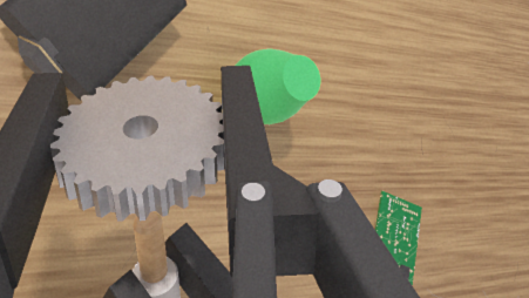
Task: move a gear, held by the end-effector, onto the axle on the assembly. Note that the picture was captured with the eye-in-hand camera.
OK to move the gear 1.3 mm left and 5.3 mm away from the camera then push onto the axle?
Yes. It's already straight, so go ahead.
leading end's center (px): (143, 152)
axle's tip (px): (147, 220)
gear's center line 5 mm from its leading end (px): (141, 137)
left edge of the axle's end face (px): (136, 222)
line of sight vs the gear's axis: 48°
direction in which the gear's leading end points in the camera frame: [0.02, 0.88, 0.48]

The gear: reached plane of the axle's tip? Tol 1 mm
no
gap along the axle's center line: 31.6 mm
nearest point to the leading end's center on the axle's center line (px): (137, 139)
